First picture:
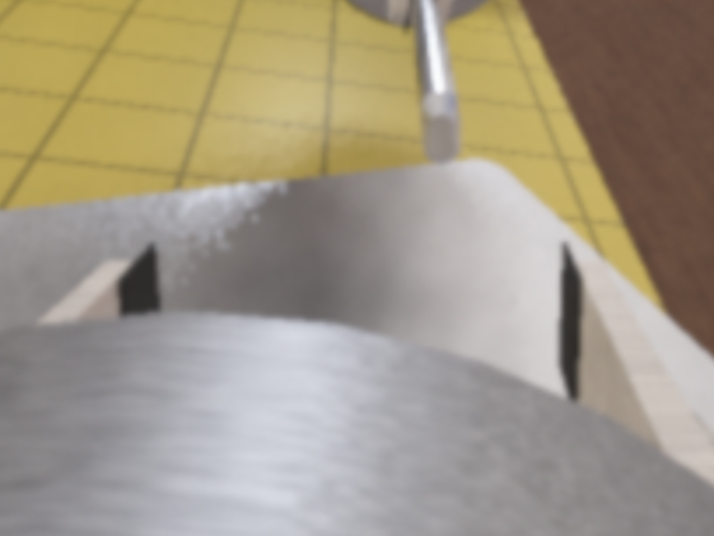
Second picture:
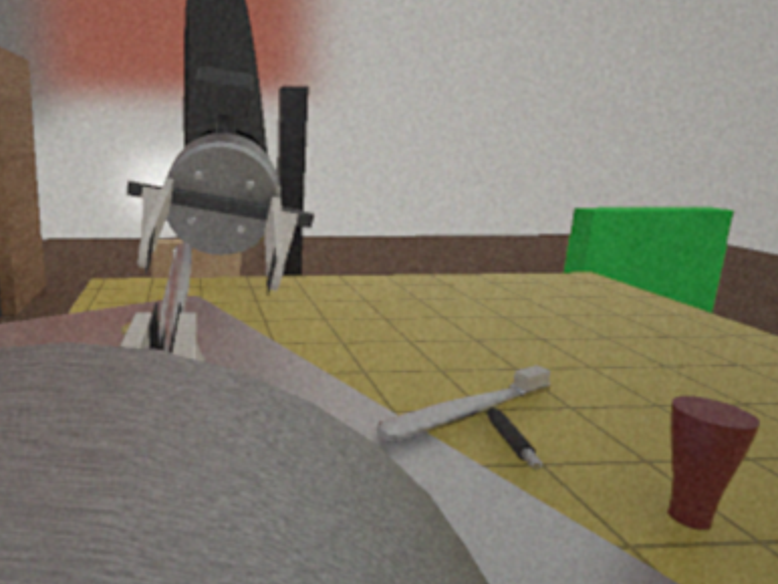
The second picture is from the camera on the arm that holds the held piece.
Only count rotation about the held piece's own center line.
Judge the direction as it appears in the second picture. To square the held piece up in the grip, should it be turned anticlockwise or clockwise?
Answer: anticlockwise
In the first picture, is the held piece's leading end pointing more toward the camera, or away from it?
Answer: toward
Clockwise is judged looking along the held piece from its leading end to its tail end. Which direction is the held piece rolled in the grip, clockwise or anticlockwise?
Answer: anticlockwise
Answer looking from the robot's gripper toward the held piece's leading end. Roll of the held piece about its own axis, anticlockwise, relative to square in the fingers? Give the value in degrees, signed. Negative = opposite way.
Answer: -13.6
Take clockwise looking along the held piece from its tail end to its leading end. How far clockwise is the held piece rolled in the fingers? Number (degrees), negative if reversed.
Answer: 13.6
